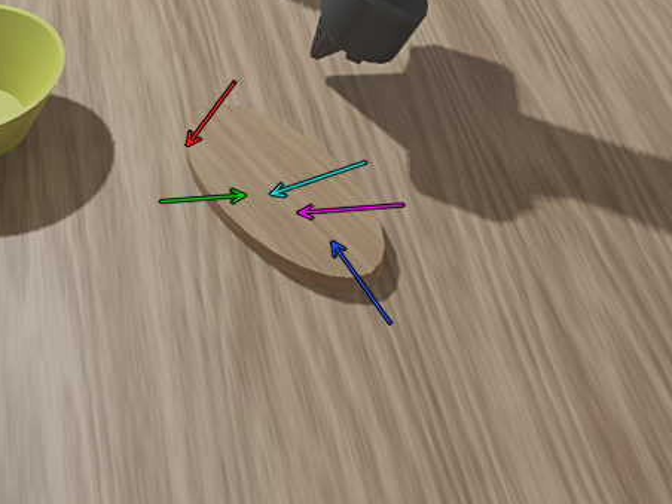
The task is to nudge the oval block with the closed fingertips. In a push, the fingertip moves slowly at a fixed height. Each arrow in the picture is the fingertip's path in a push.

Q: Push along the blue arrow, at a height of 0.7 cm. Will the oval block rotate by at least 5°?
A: No.
